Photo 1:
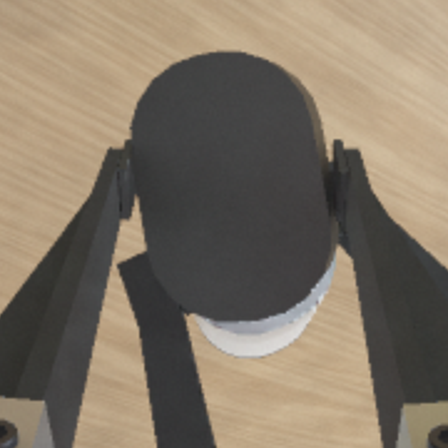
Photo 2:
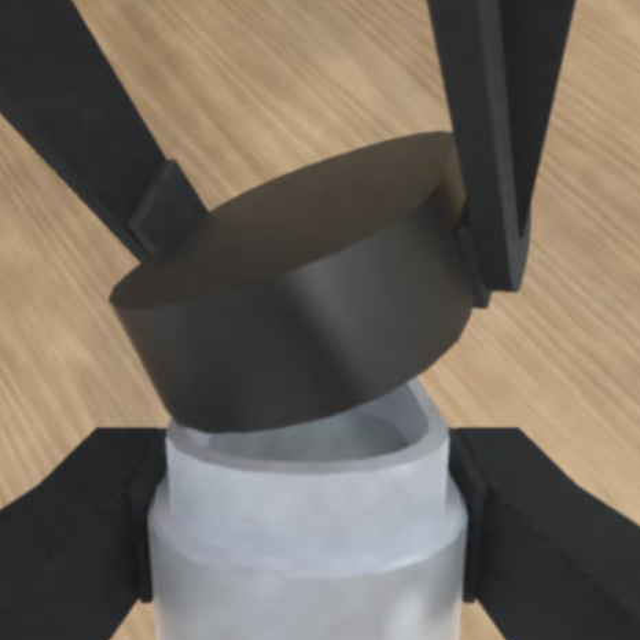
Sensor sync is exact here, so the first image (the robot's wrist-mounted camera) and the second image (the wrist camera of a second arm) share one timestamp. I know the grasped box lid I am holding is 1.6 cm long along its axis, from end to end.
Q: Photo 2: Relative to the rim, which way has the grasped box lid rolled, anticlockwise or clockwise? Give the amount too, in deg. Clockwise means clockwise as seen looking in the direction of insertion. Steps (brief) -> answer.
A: Across its leading end, its midline runs from (212, 335) to (477, 279)
Matched to the rim, that would run from (200, 355) to (472, 262)
So it's rolled about 19° clockwise
So: 19° clockwise

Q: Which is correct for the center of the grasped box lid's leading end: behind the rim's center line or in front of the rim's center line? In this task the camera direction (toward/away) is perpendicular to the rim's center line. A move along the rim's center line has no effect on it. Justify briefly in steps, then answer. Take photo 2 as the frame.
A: Photo 2: leading end at (333, 310), rim at (307, 397)
Photo 1: leading end at (243, 183), rim at (235, 212)
Let g be the gap along the axis, d the offset away from photo 2's camera, and s the offset to the right in photo 2
s ≈ 3.6 mm
In photo 2 it looks 12.7 mm out along the axis: 0.96 g + 0.29 d - 0.01 s = 12.7
In photo 1 it looks 6.6 mm out along the axis: 0.24 g + 0.9 d + 0.36 s = 6.6
Solving: g = 12.5 mm, d = 2.6 mm
So: behind

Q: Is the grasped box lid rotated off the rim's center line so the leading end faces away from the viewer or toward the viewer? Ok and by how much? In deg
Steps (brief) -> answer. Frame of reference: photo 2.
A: If it were straight, the grasped box lid would be seen about 81° from end-on
It's seen about 70° from end-on
Its rear end leans 81 - 70 = 11° toward the viewer, so its leading end points away from the viewer
So: 11° away

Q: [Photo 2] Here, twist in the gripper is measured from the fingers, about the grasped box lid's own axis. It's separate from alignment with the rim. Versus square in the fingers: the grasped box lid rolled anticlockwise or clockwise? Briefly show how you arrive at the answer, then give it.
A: Across its leading end, its midline runs from (212, 335) to (477, 279)
Square in the fingers, that would run from (223, 325) to (473, 291)
So it's rolled about 10° anticlockwise
So: anticlockwise

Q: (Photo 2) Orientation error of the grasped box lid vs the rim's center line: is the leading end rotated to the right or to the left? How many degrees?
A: 19° right

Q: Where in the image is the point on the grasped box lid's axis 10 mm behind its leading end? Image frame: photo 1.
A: (233, 186)

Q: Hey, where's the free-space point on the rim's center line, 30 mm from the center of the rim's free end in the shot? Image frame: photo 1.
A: (232, 179)

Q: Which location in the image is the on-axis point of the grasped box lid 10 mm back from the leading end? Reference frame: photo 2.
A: (310, 246)

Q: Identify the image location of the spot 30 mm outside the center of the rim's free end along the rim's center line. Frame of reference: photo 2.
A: (307, 183)

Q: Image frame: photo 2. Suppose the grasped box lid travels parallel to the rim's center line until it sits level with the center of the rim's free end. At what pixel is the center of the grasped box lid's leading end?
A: (332, 393)

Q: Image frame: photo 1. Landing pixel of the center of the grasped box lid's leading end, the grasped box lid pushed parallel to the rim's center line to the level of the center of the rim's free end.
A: (244, 197)

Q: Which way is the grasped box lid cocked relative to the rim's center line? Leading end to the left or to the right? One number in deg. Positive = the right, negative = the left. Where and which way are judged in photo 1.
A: 12
